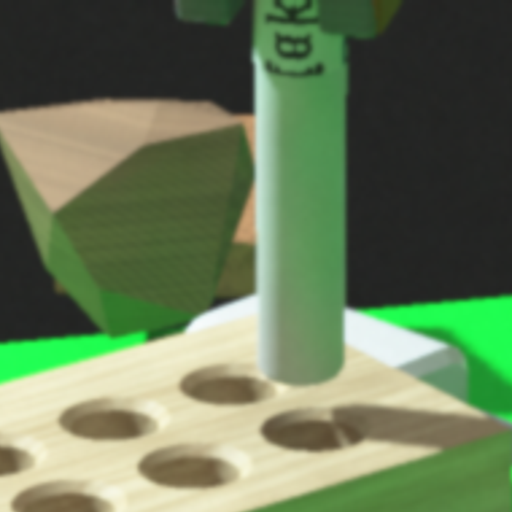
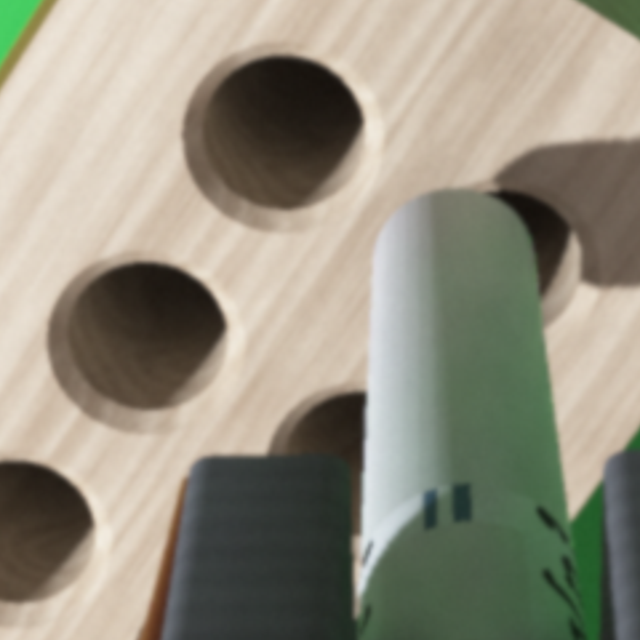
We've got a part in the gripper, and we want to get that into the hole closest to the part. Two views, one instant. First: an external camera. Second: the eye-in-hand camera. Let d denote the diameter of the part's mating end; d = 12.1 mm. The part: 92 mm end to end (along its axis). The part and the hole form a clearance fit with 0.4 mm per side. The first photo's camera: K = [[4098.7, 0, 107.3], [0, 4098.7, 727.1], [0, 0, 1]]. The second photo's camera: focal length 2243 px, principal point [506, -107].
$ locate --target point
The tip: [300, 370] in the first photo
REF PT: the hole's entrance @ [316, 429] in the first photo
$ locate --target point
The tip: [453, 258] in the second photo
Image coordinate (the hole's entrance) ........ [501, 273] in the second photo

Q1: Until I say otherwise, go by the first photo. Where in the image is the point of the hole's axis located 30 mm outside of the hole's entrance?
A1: [313, 225]
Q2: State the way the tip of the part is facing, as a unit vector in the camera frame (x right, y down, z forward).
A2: [0.02, 0.87, 0.49]
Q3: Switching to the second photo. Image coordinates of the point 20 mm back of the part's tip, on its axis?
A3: [459, 377]
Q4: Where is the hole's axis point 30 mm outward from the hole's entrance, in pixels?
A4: [508, 446]
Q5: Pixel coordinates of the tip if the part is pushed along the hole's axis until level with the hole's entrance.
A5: [454, 225]
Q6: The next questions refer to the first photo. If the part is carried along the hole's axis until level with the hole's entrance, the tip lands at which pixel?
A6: [301, 415]
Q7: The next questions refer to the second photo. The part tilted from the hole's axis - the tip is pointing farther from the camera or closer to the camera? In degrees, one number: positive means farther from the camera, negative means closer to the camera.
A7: -1
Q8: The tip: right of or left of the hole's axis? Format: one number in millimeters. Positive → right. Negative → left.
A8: -3.7
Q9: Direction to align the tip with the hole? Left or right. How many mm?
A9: 3.7 mm right
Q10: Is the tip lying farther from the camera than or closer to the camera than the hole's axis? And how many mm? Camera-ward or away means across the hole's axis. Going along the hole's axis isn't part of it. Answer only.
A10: 4.0 mm closer
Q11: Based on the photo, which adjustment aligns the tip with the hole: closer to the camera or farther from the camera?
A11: farther
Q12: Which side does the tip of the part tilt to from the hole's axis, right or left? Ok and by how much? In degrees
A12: 1° left
